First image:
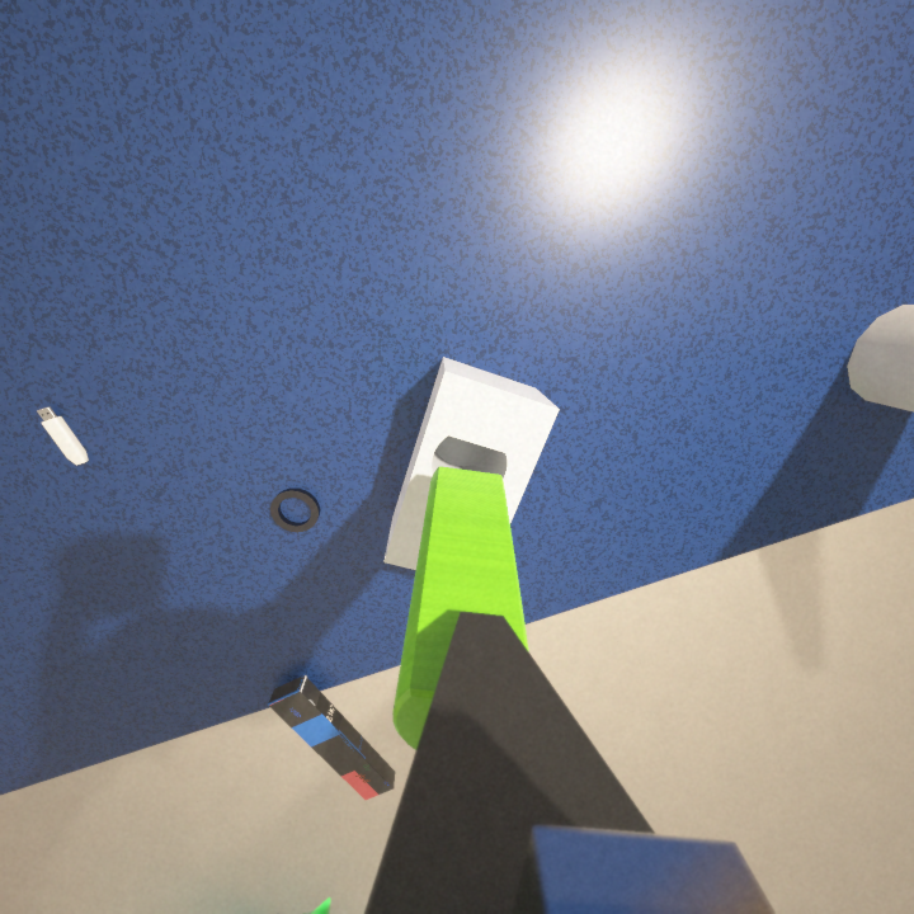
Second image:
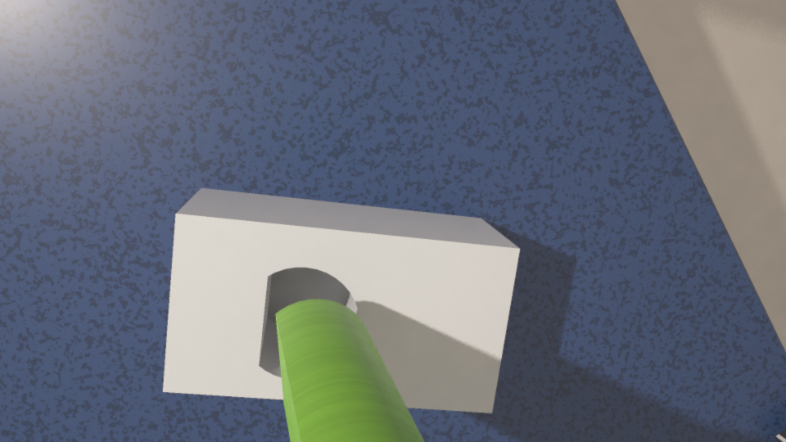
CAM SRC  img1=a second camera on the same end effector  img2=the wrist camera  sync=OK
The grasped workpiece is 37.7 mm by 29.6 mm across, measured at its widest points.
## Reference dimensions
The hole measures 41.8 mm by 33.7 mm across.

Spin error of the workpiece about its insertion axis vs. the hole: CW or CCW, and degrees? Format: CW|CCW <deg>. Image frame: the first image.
CCW 10
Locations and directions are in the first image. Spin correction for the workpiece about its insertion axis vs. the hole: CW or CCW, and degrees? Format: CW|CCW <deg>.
CW 10
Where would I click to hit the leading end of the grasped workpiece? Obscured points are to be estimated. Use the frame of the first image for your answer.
(467, 487)
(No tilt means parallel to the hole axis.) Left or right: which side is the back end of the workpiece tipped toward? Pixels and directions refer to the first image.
Left
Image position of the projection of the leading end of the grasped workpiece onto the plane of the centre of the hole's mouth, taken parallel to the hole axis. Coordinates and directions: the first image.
(464, 471)
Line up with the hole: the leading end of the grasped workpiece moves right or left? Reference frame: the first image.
Right
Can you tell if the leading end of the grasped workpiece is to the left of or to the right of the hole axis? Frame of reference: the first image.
Left
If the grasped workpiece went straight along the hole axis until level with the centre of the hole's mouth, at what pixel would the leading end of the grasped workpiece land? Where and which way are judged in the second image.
(312, 329)
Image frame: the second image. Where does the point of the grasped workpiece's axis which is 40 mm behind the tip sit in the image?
(331, 416)
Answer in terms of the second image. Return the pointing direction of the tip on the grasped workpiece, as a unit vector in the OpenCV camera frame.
[-0.24, -0.25, 0.94]
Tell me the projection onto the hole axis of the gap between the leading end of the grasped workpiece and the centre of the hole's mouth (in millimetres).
21 mm
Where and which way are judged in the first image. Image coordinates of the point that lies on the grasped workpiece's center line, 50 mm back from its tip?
(466, 552)
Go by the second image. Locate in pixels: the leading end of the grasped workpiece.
(312, 352)
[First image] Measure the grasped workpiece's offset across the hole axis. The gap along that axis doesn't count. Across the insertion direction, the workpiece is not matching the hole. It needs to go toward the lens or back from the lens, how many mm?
Toward the lens, 3 mm.
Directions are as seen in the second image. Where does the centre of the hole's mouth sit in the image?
(300, 324)
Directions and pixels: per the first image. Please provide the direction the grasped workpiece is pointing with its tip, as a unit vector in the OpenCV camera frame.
[0.01, -0.46, 0.89]
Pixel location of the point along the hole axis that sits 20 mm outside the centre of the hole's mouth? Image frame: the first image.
(472, 480)
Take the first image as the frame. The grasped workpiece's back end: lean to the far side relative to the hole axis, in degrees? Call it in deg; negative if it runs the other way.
5
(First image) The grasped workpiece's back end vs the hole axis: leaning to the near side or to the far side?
Far side
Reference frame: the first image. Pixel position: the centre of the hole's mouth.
(469, 465)
